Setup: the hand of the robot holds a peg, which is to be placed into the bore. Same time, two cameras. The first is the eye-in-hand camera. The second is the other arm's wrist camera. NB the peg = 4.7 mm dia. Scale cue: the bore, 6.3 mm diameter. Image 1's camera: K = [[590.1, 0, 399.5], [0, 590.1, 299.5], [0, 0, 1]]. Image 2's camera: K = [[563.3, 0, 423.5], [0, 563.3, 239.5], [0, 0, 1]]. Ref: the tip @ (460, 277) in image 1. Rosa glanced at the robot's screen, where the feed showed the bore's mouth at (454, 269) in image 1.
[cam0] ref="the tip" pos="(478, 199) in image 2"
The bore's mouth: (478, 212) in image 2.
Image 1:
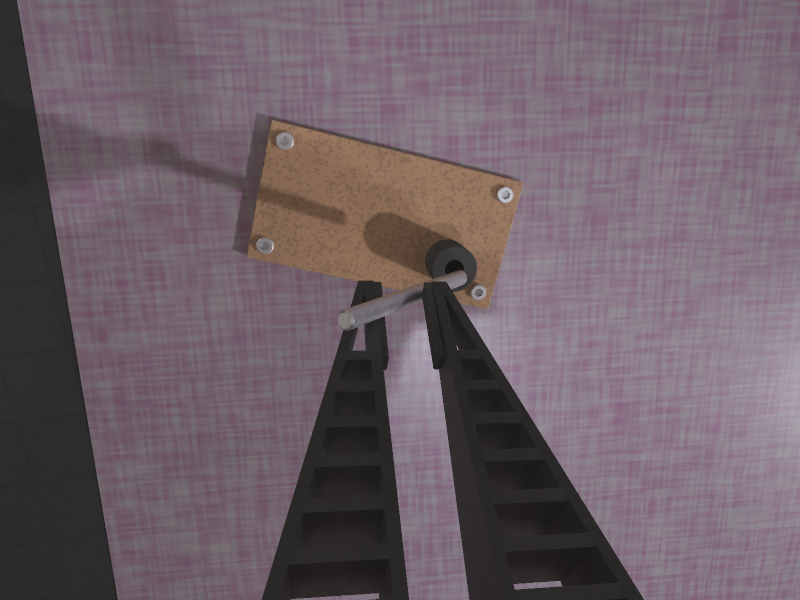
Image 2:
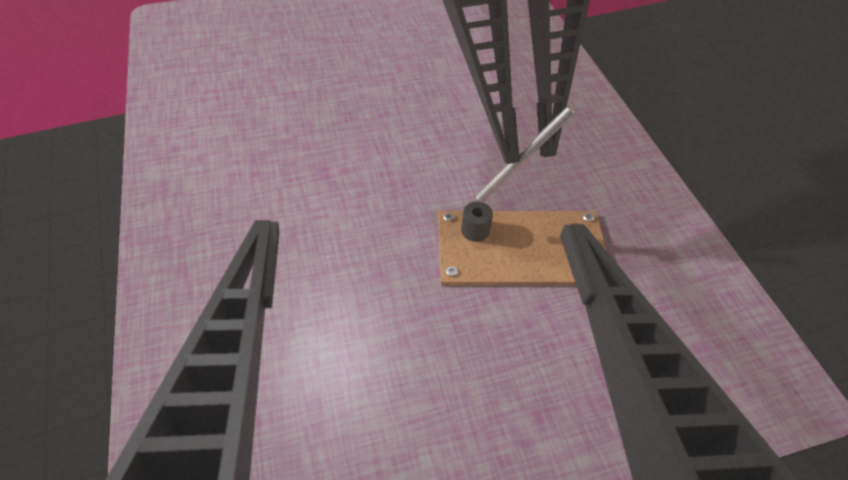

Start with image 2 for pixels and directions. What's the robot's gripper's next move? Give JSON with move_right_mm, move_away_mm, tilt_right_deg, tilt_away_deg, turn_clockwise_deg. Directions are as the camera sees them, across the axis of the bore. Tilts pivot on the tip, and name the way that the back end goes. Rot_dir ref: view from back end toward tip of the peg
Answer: {"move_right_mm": 0.6, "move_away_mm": -0.5, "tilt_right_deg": -32, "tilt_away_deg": -14, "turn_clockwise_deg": 0}
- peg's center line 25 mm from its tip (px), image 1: (424, 291)
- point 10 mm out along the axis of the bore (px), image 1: (460, 275)
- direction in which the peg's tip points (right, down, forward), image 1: [0.49, -0.18, 0.85]
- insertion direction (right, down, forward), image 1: [-0.09, -0.25, 0.97]
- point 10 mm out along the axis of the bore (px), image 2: (480, 199)
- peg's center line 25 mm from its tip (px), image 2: (512, 166)
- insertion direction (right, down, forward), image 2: [-0.02, 0.60, 0.80]
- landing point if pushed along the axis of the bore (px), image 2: (477, 211)
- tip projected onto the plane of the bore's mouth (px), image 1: (455, 271)
